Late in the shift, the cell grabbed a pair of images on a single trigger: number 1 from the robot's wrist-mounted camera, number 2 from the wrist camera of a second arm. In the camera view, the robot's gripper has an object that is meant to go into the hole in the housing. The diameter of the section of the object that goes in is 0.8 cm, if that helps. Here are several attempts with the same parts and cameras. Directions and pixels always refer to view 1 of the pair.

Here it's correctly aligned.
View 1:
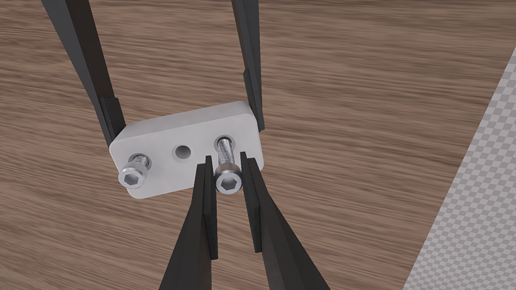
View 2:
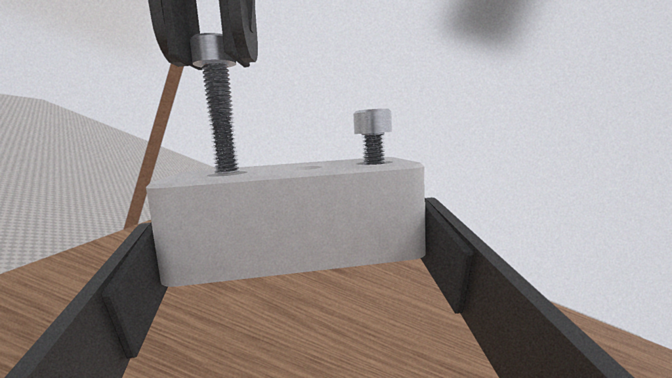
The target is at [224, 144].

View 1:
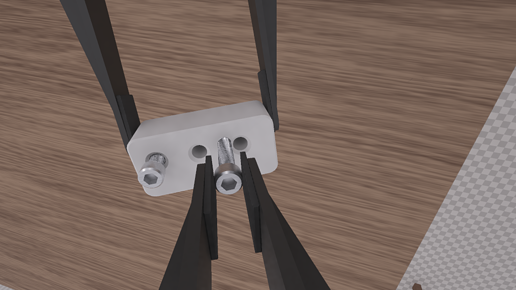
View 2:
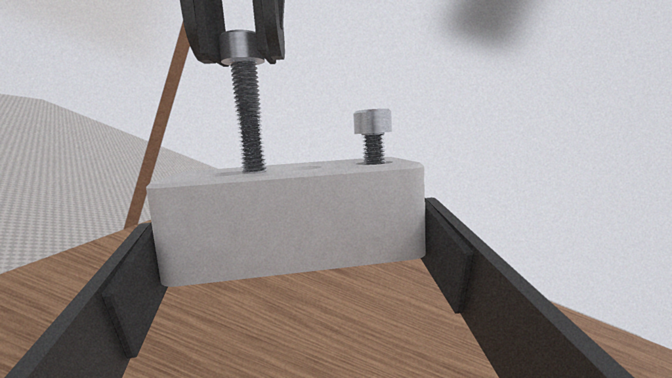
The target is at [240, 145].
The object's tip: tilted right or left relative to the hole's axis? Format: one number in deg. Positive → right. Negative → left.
0

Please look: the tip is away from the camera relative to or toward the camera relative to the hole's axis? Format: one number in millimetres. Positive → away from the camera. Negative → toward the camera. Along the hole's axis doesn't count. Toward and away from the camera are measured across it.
-3
